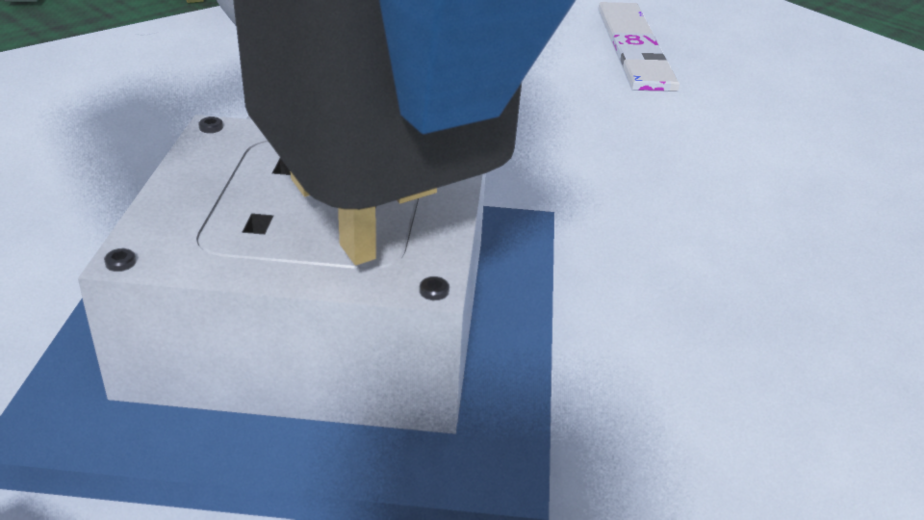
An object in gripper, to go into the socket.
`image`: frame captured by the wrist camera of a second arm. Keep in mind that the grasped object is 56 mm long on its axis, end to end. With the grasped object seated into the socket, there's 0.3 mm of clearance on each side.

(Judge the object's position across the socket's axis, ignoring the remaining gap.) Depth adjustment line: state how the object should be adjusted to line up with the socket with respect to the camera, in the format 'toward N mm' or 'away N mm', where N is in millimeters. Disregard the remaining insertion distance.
away 12.3 mm
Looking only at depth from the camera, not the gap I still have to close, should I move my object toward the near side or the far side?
Toward the far side.
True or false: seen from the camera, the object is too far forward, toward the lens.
True
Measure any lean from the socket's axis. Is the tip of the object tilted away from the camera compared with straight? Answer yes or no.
yes
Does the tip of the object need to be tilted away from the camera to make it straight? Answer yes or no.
no
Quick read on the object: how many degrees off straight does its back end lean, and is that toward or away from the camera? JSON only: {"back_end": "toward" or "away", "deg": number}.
{"back_end": "toward", "deg": 4.8}
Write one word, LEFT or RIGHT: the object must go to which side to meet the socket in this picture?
LEFT
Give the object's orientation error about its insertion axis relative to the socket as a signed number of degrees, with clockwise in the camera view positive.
-36.0°
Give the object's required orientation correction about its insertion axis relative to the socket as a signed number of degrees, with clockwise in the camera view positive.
36.0°
